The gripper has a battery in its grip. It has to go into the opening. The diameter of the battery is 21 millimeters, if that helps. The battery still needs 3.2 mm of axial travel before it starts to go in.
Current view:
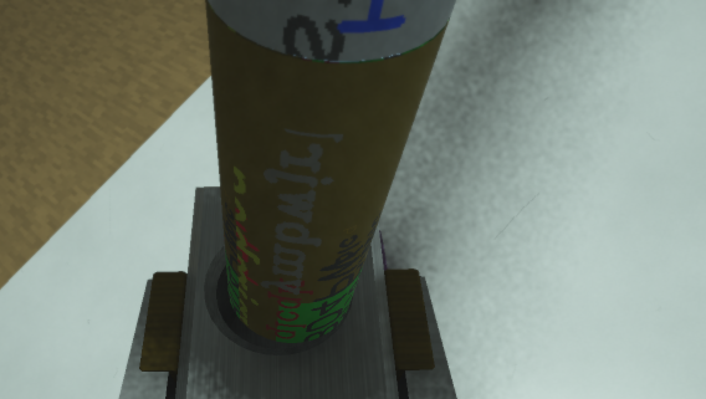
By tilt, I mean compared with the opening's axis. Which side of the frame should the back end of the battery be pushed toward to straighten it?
Left
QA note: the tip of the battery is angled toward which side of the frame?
Left
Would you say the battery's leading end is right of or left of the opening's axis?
right
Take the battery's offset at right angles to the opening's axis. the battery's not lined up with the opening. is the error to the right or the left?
to the right
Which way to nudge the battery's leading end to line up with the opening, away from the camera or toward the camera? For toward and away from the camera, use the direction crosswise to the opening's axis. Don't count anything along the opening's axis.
away
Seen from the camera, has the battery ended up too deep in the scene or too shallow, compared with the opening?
Too shallow
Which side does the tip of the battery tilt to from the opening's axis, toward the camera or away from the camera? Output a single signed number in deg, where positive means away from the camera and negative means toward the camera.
-2
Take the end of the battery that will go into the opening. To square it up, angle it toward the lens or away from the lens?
Away from the lens
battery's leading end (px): [289, 288]
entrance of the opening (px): [278, 285]
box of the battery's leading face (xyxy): [228, 239, 350, 343]
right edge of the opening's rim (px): [342, 284]
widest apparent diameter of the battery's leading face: 122 px
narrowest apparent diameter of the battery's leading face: 104 px
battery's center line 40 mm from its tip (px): [316, 84]
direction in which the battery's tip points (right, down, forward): [-0.04, 0.50, 0.86]
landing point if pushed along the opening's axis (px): [289, 297]
